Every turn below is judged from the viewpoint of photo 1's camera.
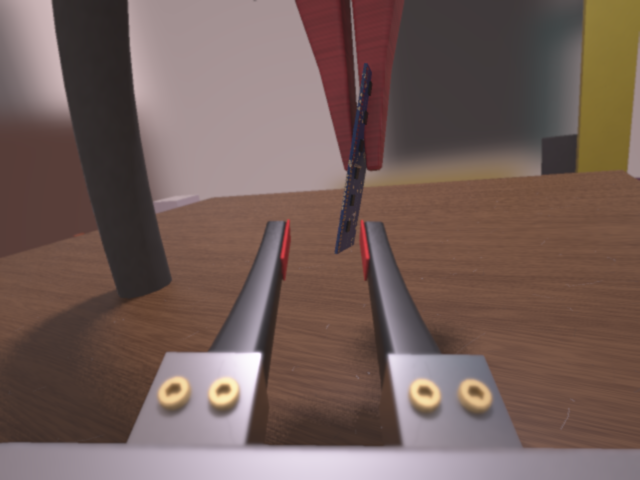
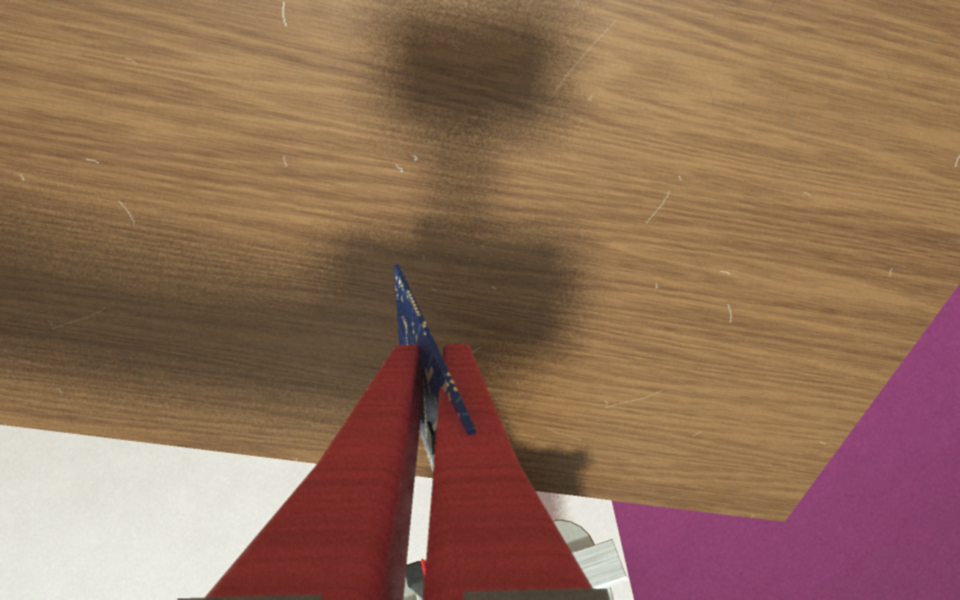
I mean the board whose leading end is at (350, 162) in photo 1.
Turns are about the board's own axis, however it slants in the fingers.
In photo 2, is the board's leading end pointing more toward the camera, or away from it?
away

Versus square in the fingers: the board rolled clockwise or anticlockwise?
clockwise
